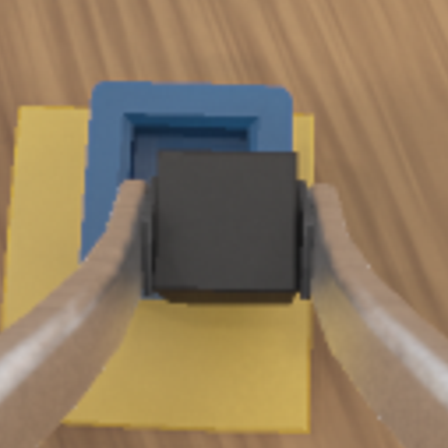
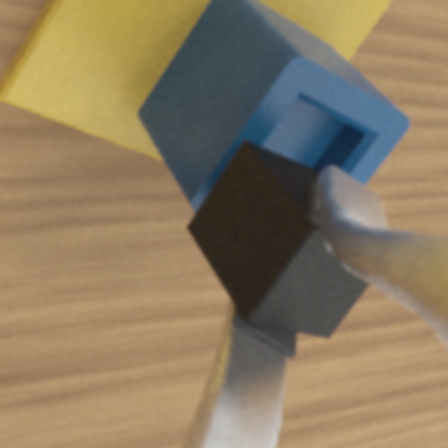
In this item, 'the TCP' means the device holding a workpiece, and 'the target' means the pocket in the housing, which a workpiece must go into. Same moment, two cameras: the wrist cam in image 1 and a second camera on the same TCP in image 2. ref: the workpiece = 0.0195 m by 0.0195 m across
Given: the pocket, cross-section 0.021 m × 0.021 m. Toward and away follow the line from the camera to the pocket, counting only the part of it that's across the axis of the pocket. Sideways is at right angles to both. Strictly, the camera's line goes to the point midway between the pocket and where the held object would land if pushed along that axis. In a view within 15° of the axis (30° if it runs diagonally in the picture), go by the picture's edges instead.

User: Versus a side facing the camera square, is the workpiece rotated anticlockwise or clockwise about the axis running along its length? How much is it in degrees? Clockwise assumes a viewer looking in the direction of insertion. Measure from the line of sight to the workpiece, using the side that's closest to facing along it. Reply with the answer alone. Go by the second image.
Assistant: 25° anticlockwise

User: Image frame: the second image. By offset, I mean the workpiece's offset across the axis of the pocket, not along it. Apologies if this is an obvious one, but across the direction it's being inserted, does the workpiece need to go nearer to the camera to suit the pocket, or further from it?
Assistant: further

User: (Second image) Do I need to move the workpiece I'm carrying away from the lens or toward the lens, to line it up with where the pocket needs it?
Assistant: I need to move it away from the lens.
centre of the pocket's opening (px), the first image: (187, 181)
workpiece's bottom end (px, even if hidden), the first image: (231, 246)
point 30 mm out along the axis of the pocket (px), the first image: (179, 136)
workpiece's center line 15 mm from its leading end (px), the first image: (228, 232)
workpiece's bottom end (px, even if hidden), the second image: (254, 197)
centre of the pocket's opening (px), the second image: (306, 162)
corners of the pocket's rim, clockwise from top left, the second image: (301, 102), (370, 138), (311, 215), (238, 188)
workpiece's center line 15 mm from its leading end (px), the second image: (291, 245)
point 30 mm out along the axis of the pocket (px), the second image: (385, 257)
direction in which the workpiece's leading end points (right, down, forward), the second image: [-0.48, -0.54, 0.69]
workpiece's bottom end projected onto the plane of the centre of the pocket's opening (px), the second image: (239, 176)
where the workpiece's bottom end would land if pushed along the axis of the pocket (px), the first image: (231, 252)
